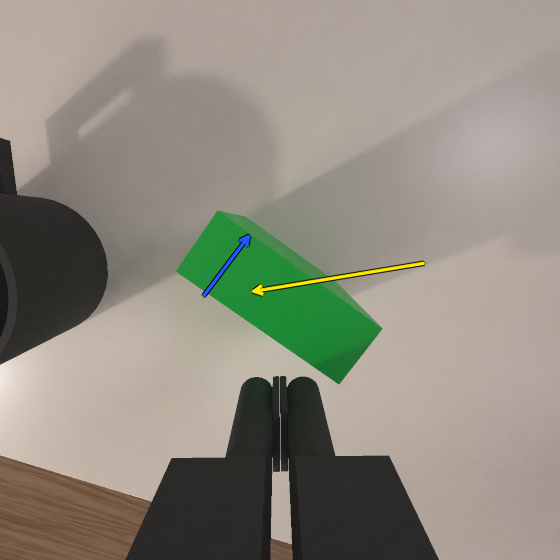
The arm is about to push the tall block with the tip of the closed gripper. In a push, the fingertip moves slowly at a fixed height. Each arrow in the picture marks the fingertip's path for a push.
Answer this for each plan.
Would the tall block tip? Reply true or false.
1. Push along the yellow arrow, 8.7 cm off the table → true
